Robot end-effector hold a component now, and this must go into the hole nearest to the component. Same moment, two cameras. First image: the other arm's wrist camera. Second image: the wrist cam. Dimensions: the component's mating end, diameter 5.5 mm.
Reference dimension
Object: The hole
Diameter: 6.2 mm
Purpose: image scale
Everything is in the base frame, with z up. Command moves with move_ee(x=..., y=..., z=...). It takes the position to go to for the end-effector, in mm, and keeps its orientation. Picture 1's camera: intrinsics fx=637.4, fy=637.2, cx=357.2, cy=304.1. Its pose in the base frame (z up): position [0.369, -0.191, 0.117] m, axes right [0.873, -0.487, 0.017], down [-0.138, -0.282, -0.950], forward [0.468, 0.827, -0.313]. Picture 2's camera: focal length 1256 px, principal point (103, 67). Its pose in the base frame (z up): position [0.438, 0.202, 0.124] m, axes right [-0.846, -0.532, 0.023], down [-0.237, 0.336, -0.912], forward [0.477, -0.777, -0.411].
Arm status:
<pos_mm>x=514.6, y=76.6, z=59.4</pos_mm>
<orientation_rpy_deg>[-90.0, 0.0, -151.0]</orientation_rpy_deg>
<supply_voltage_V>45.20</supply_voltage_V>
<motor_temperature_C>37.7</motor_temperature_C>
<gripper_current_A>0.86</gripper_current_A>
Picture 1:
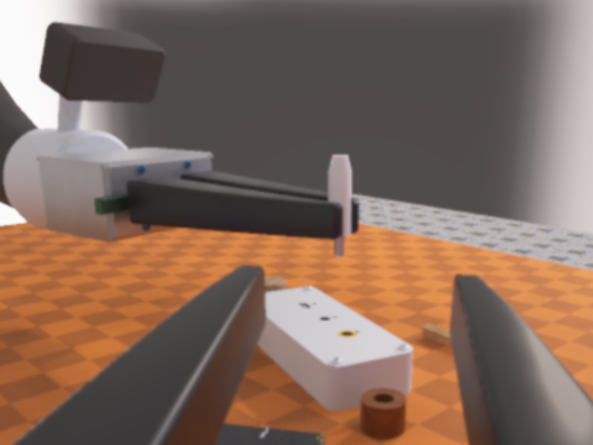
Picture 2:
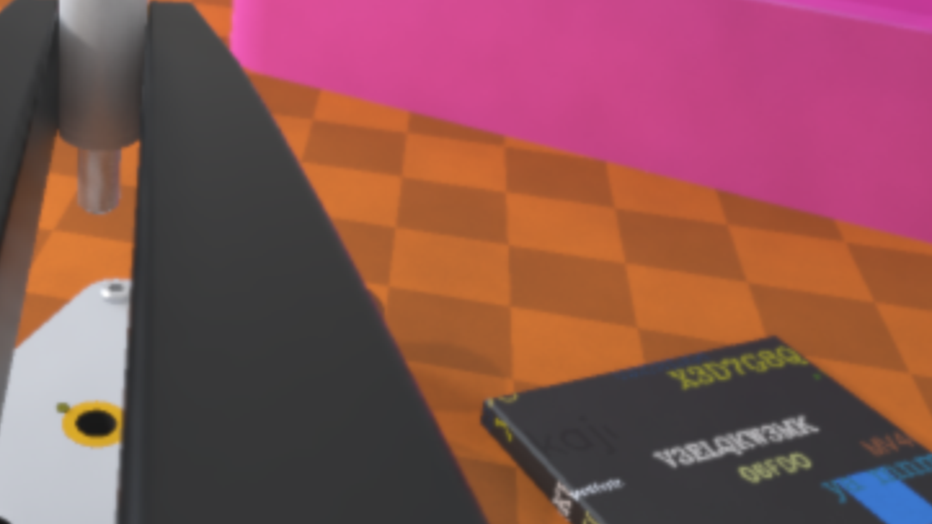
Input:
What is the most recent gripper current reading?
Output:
0.86 A

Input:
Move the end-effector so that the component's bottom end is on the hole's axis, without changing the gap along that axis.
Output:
move_ee(x=516.9, y=71.8, z=59.4)
